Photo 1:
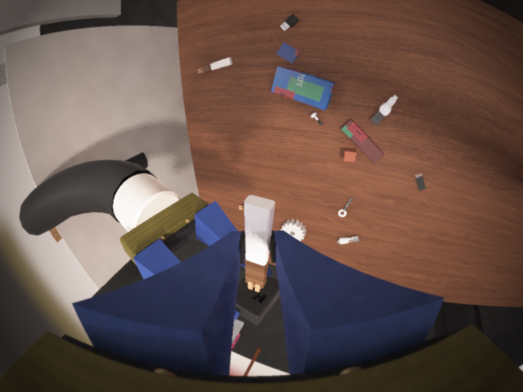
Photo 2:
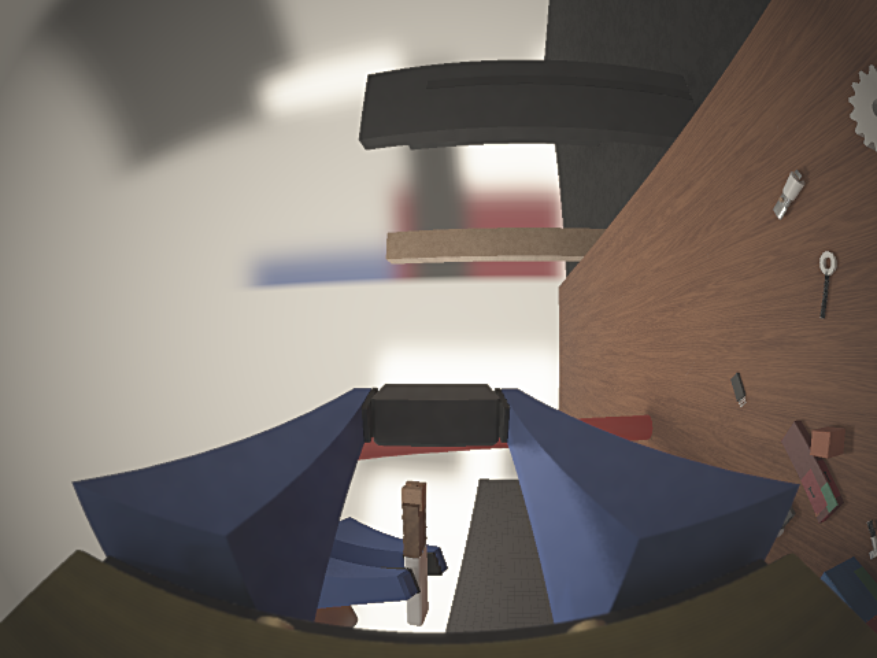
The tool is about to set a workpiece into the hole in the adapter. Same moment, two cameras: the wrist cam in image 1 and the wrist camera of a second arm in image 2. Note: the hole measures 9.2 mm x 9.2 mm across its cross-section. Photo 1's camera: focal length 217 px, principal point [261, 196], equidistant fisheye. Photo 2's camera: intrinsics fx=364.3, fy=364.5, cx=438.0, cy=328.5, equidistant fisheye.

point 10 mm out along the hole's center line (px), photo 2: [428, 452]
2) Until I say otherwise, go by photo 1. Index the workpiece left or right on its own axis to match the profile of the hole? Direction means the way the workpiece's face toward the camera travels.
left
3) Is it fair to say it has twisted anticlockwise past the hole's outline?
Yes
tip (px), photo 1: [255, 286]
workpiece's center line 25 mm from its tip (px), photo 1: [256, 265]
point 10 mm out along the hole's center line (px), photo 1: [260, 290]
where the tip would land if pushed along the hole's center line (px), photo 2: [413, 428]
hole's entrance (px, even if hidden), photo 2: [428, 428]
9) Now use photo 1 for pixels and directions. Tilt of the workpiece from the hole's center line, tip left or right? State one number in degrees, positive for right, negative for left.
0
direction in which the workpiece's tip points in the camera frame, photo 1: [-0.04, 0.83, 0.56]
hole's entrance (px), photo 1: [259, 296]
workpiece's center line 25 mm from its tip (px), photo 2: [415, 536]
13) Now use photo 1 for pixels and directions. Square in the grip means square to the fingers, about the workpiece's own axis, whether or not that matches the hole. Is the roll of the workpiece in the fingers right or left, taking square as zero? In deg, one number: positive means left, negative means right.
22
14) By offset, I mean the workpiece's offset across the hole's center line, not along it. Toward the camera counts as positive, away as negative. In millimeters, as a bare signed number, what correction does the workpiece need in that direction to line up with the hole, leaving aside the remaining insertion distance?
-5
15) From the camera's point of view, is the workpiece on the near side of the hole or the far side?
The near side.
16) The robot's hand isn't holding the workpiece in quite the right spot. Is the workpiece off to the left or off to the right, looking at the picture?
It's off to the left.
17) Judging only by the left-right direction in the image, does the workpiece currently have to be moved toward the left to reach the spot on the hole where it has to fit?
No
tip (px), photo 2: [414, 485]
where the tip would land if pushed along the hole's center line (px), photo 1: [255, 301]
